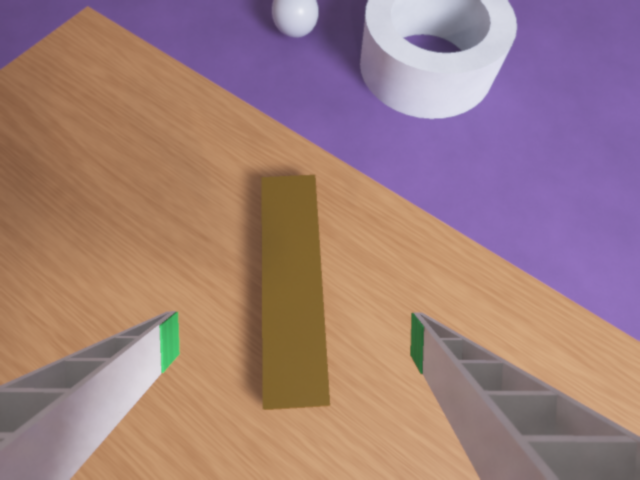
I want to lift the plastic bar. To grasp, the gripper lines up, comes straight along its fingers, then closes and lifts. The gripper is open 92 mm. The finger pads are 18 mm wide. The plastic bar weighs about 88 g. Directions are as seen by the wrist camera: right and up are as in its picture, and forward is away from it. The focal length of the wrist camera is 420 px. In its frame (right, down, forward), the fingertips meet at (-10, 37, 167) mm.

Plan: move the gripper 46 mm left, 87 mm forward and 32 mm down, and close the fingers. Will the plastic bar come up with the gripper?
No

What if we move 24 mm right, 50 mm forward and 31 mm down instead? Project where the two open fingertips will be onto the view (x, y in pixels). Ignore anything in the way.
(258, 371) and (436, 372)

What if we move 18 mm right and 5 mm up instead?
(225, 319) and (456, 320)

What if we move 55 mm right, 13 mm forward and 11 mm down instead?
(316, 352) and (531, 353)

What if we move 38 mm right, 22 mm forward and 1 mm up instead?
(279, 319) and (483, 320)
